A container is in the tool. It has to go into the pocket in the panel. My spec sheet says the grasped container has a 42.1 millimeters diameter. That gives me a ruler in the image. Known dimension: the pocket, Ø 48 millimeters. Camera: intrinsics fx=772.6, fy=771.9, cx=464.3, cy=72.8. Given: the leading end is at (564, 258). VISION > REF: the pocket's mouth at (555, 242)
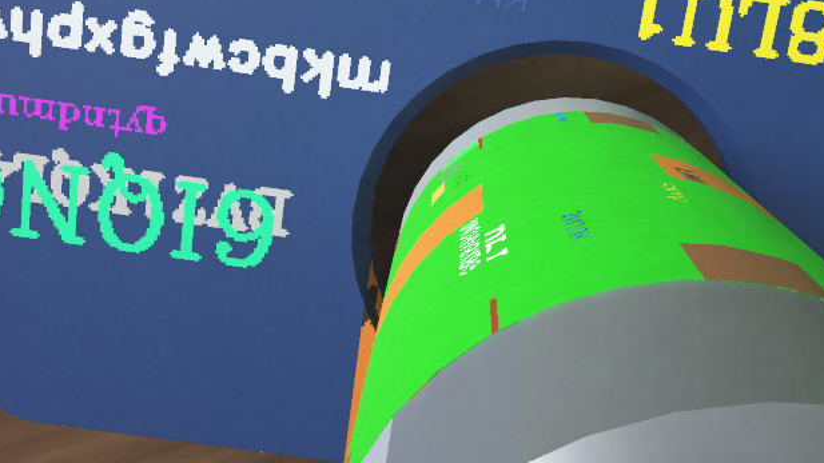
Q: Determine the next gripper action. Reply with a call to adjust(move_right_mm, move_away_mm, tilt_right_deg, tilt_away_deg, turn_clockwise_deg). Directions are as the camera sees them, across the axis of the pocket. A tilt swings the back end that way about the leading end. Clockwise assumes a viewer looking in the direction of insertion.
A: adjust(-0.6, -1.8, 0, 1, 0)

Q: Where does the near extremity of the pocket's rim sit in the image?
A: (503, 64)

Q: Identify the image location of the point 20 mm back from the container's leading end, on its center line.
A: (590, 337)

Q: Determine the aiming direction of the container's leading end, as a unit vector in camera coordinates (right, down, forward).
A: [0.00, -0.16, 0.99]

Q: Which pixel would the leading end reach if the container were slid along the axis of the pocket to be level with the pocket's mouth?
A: (563, 254)

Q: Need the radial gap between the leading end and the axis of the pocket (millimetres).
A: 2
